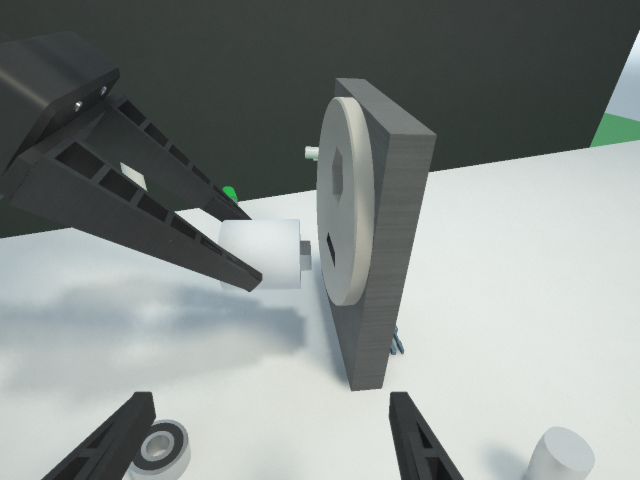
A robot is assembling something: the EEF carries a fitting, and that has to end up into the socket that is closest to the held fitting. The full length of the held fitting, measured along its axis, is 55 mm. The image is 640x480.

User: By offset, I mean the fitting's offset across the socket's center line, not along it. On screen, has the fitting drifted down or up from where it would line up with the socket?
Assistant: Down
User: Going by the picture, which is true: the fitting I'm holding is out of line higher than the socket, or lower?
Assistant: lower
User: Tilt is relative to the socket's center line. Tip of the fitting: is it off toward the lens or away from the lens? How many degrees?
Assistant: Toward the lens, 7°
